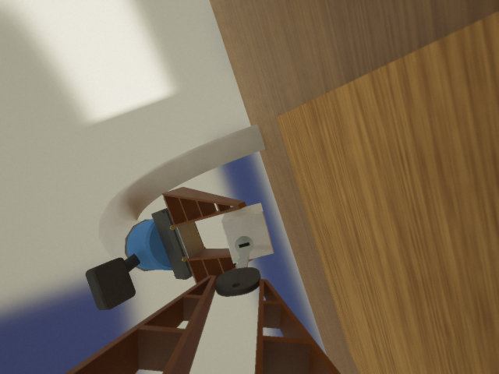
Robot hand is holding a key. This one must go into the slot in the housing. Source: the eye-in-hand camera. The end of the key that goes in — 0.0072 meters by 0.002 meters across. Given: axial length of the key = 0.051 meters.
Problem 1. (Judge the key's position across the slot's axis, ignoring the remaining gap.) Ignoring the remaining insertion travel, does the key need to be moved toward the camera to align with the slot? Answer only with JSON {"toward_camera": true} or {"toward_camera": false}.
{"toward_camera": true}
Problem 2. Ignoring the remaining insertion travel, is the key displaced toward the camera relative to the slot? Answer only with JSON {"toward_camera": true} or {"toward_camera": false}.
{"toward_camera": false}
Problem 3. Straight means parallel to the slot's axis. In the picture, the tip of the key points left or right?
right
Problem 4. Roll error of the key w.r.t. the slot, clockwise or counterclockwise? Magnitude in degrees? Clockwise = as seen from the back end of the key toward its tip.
Clockwise, 4 degrees
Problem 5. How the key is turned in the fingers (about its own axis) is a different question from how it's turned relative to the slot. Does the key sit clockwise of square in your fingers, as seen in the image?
No
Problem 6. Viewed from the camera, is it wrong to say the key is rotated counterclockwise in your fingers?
No
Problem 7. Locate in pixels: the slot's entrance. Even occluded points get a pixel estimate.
(244, 245)
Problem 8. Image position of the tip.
(244, 251)
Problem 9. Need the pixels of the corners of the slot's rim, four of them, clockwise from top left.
(238, 244), (249, 242), (250, 245), (239, 248)
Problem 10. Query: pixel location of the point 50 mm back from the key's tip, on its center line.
(235, 291)
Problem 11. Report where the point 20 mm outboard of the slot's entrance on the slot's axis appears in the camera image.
(243, 256)
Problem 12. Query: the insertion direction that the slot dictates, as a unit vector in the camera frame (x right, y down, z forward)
[-0.01, -0.13, 0.99]
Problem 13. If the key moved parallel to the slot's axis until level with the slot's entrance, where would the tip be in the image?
(244, 246)
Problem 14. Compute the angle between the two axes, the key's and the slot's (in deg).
4 degrees
